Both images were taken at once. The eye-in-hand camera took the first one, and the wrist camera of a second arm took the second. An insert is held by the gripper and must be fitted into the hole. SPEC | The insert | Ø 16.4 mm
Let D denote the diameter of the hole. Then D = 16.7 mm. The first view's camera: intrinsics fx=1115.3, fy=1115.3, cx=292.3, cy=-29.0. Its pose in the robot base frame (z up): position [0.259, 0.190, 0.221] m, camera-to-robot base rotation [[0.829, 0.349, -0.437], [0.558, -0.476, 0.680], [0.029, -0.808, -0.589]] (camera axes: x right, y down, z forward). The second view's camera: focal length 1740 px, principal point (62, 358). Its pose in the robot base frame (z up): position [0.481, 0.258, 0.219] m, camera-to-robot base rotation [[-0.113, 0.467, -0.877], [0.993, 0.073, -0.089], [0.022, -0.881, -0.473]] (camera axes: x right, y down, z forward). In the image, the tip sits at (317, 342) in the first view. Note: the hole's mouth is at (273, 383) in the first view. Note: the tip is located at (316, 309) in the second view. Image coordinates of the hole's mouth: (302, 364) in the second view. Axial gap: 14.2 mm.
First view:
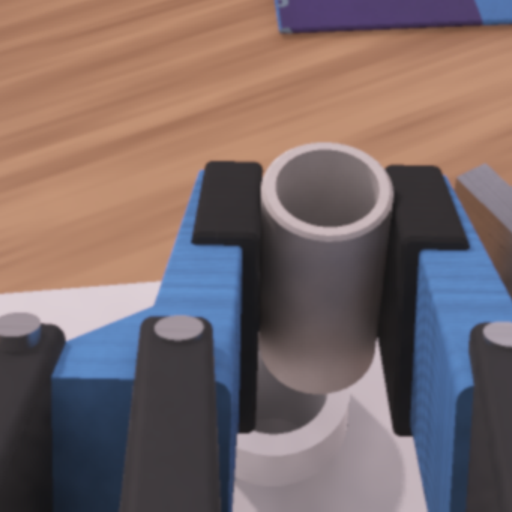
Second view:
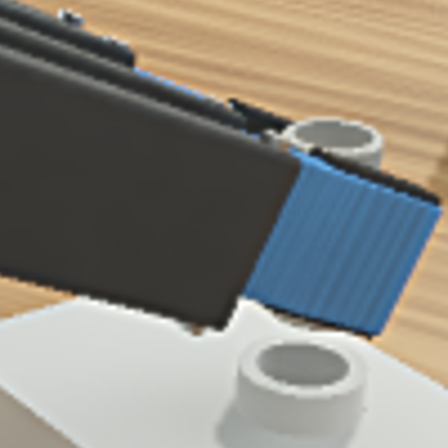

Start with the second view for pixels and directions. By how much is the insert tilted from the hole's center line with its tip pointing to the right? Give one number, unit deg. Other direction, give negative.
0.2
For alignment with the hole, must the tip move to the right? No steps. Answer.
No
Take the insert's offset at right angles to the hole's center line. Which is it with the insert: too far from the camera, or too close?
Too close to the camera, 6.4 mm.
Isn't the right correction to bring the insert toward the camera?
No
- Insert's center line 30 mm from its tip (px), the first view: (326, 195)
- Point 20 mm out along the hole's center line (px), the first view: (276, 298)
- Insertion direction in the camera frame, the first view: [-0.03, 0.81, 0.59]
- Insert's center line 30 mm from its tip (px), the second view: (332, 144)
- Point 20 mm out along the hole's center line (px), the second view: (313, 262)
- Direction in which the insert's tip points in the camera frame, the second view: [-0.02, 0.88, 0.47]
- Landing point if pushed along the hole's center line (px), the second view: (308, 382)
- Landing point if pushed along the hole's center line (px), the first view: (313, 400)
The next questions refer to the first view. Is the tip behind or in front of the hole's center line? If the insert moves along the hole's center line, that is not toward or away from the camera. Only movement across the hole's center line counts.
In front
